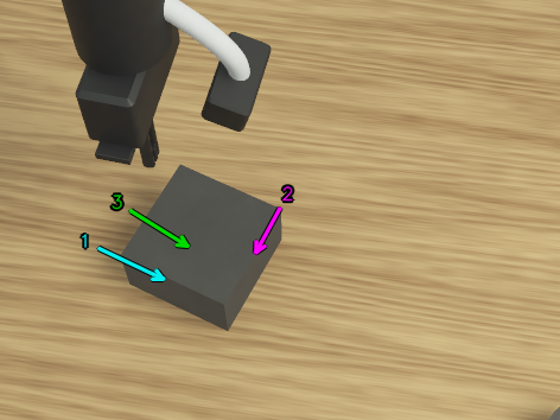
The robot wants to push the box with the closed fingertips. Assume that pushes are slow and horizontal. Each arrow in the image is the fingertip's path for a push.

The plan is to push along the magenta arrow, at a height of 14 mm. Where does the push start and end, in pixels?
From [279, 208] to [255, 252]

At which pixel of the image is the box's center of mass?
[203, 247]

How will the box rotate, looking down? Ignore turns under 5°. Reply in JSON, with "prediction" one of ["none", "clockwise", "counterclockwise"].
{"prediction": "clockwise"}
